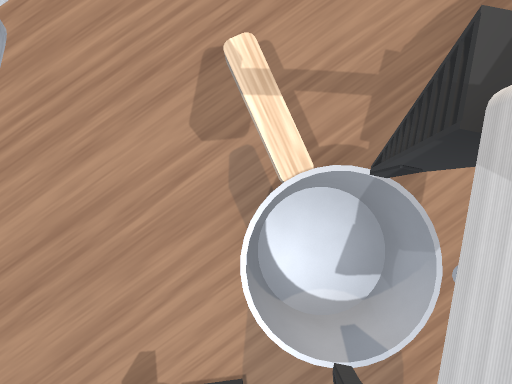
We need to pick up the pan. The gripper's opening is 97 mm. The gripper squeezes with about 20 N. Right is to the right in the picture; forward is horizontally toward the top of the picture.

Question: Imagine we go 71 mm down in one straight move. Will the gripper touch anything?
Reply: Yes
